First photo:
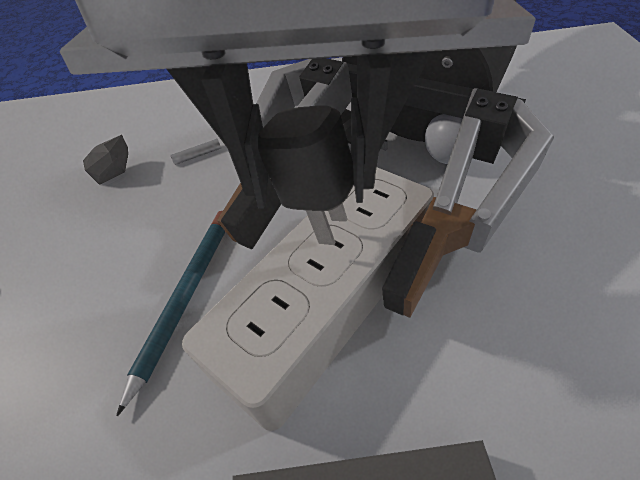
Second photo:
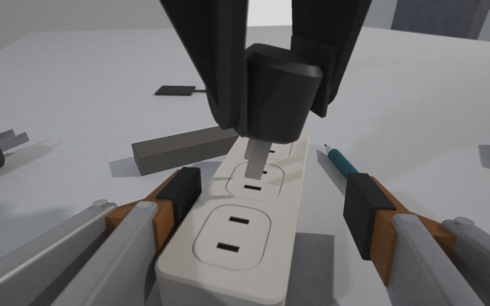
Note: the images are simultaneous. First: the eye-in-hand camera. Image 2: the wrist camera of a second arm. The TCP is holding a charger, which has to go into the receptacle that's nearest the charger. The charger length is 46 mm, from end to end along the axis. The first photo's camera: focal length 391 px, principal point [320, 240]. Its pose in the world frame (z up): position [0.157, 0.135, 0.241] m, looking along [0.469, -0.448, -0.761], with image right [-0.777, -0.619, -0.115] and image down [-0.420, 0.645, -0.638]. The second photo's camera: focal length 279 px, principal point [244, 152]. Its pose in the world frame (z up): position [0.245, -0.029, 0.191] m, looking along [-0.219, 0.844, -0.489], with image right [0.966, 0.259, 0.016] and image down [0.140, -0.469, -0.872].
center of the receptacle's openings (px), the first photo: [325, 253]
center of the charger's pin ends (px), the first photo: [333, 231]
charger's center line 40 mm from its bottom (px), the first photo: [300, 138]
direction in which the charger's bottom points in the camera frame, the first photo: [0.28, 0.71, 0.65]
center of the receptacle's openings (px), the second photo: [256, 179]
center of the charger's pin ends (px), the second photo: [251, 168]
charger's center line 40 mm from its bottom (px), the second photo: [279, 72]
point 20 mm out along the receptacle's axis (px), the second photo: [257, 137]
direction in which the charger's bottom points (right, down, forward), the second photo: [-0.22, 0.82, 0.52]
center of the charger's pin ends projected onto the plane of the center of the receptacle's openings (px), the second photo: [251, 185]
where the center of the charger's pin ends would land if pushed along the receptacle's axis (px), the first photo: [335, 246]
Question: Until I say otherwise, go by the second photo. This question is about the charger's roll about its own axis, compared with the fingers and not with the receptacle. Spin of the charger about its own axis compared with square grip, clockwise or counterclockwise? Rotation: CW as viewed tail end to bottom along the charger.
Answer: clockwise
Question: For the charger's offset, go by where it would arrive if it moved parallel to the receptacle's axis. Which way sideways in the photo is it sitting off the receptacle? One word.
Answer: left
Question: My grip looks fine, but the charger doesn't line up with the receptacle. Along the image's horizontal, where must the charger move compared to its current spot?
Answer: To the right of it.
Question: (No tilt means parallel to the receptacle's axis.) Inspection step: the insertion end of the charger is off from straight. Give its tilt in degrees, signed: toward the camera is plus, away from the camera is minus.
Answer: -2°
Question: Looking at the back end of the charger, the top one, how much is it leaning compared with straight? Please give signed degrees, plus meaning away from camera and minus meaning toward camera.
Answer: -2°
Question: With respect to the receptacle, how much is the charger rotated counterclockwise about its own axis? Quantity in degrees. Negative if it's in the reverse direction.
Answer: 16
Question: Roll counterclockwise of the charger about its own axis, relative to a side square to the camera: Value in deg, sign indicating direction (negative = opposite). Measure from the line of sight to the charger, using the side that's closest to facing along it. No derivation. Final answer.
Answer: 11
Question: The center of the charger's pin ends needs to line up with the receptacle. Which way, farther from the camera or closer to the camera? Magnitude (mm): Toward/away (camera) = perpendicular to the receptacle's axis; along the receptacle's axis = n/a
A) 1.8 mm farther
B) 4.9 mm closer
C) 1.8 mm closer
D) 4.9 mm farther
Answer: D
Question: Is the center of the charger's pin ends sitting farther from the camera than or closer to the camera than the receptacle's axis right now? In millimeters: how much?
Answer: closer, 4.9 mm
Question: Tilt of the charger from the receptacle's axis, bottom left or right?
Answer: left
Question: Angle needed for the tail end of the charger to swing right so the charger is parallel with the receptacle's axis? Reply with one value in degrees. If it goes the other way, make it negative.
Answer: -12
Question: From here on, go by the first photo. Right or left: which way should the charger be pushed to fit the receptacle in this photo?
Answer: It should be pushed to the left.
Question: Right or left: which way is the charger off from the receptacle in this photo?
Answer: It's off to the right.
